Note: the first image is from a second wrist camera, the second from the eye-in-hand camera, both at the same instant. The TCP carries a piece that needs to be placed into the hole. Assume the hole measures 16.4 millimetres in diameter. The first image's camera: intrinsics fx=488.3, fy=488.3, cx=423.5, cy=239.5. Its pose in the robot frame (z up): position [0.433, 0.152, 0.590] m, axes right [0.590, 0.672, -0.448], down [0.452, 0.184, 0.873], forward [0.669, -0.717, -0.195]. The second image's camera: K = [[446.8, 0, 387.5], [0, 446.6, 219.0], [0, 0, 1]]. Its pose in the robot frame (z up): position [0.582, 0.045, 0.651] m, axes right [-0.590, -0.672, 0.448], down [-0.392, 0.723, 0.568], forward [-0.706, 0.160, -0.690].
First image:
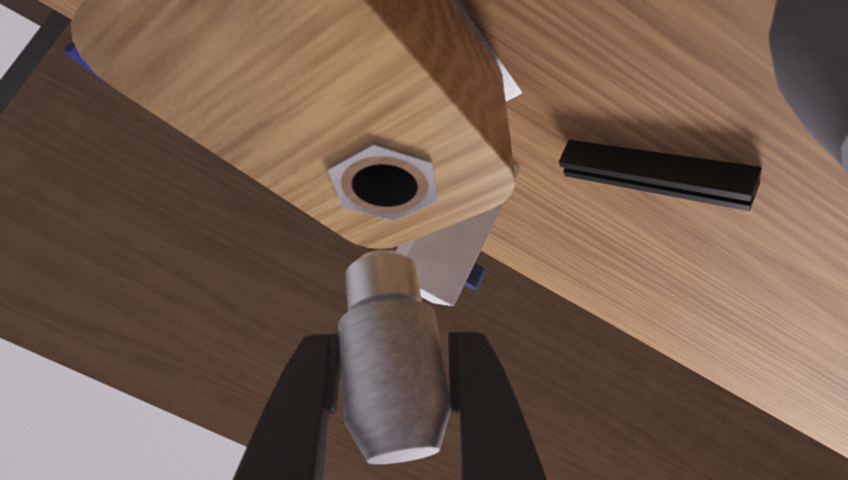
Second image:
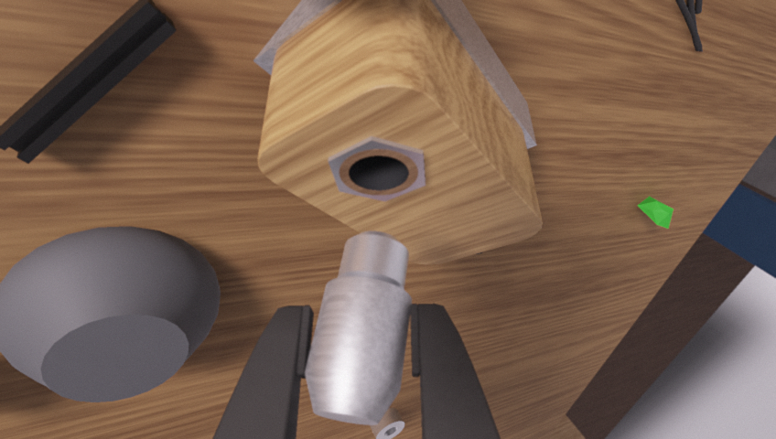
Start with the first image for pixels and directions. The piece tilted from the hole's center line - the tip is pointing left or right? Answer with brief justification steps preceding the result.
Tip at [380, 262]
30 mm back along its center line: [396, 397]
If it were straight, that would be at [370, 398]
The difference has a component of 26.0 px right
At about 5.24 px/mm, that's 26.0 / 5.24 = 5.0 mm
Its back end leans asin(5.0 / 30) = 10° that way, so its tip points left
Final answer: left
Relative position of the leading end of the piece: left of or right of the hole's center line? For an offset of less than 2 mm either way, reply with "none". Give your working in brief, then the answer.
Tip at [380, 262], hole at [384, 186]
Gap along the axis ≈ 21.3 mm
Pushed straight in, it lands at [385, 189]
Its miss has a component of 0.7 px right
Scale that way ≈ 4.06 px/mm
Offset = 0.7 / 4.06 = 0.2 mm
Final answer: none
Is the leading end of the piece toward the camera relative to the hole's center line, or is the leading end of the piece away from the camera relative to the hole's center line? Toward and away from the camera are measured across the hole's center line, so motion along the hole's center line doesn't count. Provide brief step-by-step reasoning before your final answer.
The first image: tip at [380, 262], hole at [384, 186]
The second image: tip at [378, 242], hole at [378, 173]
Let g be the gap along the axis, d the offset away from the first image's camera, and s the offset to the right in the first image
s ≈ 0.2 mm
In the first image it looks 17.0 mm out along the axis: 0.77 g + 0.64 d = 17.0
In the second image it looks 16.8 mm out along the axis: 0.82 g - 0.58 d - 0.05 s = 16.8
Solving: g = 21.2 mm, d = 1.0 mm
Final answer: away
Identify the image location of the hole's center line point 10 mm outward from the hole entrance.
[382, 219]
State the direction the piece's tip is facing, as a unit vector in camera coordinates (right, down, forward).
[-0.15, -0.84, 0.52]
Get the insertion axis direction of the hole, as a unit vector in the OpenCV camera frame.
[0.01, -0.83, 0.55]
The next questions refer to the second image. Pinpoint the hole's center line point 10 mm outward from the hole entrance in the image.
[378, 205]
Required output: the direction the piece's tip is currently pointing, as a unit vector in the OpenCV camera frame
[0.15, -0.85, 0.51]
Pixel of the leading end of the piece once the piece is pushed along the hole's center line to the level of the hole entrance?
[378, 171]
